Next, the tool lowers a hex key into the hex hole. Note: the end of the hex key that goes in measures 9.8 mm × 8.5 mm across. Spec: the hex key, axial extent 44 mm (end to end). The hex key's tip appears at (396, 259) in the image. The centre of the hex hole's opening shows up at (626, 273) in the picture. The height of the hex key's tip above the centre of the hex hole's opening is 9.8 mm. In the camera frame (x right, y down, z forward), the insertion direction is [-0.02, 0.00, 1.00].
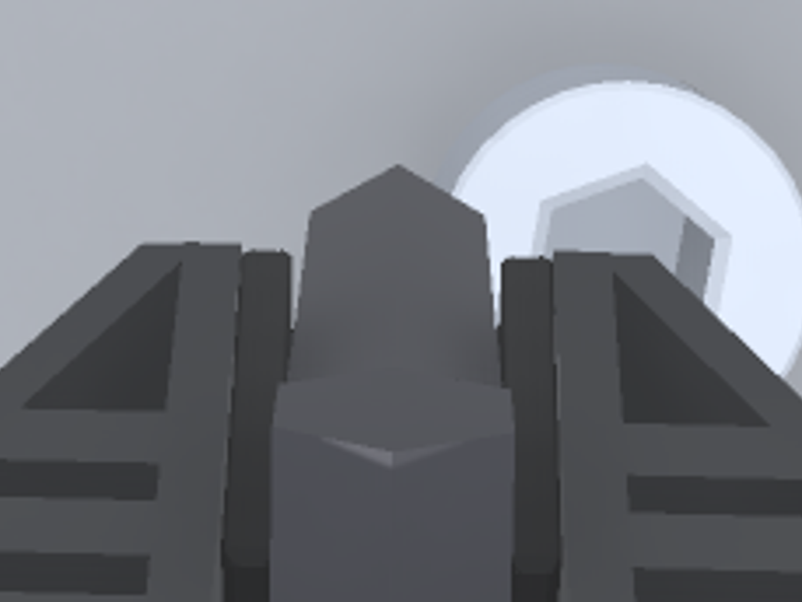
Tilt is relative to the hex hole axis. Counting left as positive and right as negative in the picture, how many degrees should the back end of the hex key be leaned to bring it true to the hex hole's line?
-3°
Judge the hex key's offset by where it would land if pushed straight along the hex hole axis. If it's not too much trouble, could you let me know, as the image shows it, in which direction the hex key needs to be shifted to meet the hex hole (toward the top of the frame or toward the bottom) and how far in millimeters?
Toward the bottom of the frame, 2 mm
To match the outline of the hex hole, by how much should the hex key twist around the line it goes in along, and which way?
Clockwise, 10°.
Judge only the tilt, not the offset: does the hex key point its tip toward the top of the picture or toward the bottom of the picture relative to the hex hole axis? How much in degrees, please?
Up, 7°
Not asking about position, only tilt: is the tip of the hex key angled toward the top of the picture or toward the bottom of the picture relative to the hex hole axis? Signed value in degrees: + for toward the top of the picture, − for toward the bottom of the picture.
7
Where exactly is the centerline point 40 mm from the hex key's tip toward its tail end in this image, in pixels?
(391, 553)
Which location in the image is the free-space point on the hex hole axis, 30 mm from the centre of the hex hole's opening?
(709, 382)
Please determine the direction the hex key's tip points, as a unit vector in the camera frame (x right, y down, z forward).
[0.03, -0.12, 0.99]
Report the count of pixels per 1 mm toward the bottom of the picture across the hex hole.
19.1
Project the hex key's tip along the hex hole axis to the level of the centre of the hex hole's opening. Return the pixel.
(389, 231)
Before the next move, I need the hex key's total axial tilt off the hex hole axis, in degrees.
7°
